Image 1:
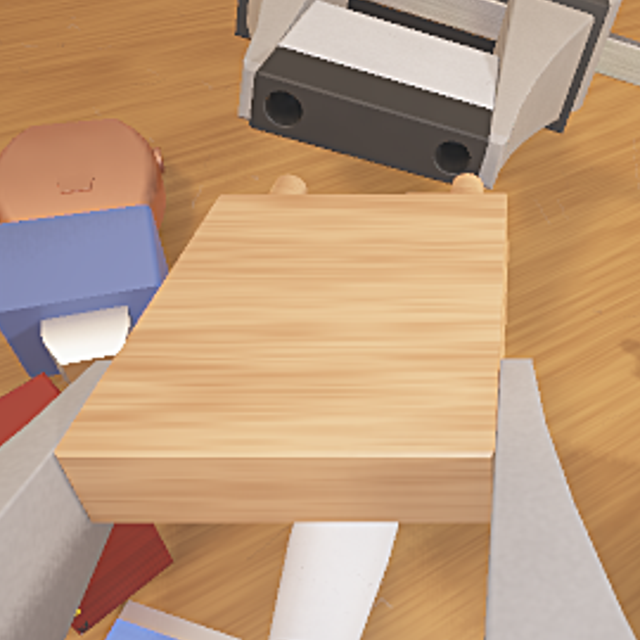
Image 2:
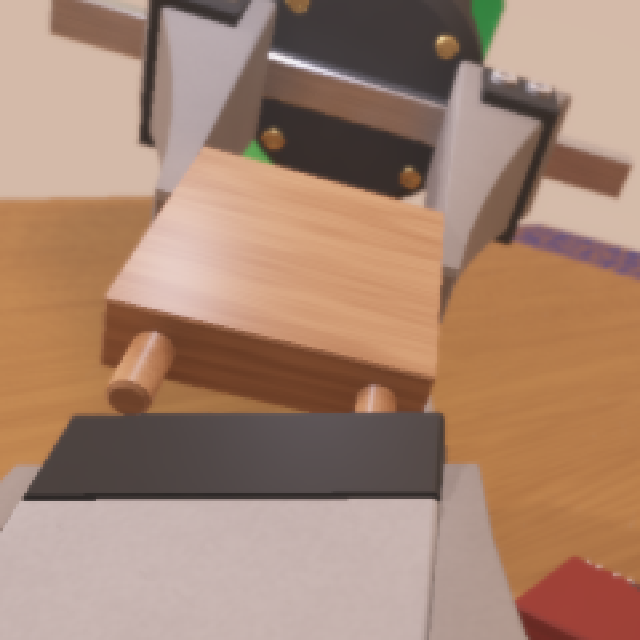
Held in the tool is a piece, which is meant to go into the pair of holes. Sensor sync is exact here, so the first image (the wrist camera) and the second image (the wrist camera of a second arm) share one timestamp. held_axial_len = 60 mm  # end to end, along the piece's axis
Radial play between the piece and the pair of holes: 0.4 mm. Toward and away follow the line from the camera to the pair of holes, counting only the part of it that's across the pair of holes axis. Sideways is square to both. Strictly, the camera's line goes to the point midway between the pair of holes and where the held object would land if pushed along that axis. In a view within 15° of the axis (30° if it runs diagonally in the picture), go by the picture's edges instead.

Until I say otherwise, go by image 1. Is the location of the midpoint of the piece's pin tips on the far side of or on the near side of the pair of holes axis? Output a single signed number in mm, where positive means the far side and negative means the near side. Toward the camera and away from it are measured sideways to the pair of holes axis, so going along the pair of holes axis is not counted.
3.5
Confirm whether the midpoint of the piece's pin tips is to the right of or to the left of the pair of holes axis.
Right
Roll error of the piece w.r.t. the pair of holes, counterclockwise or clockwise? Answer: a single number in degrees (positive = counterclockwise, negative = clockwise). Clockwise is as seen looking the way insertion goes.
18
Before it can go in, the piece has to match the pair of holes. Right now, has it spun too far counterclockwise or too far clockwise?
counterclockwise
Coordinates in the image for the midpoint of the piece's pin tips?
(379, 186)
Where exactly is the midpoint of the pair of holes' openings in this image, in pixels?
(369, 134)
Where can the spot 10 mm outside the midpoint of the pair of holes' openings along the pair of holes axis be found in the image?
(357, 162)
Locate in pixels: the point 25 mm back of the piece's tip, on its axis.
(350, 278)
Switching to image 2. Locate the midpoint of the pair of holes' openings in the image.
(265, 449)
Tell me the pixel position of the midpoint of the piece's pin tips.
(250, 429)
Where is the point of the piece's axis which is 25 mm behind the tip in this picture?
(286, 315)
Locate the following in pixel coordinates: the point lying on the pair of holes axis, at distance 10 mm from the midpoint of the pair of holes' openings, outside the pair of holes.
(283, 392)
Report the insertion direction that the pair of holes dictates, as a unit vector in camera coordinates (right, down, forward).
[0.00, 0.58, -0.81]
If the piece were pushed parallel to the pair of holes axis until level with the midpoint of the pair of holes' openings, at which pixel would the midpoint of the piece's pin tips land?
(233, 477)
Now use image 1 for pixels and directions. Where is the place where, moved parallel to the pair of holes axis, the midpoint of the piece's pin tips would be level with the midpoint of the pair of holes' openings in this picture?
(388, 162)
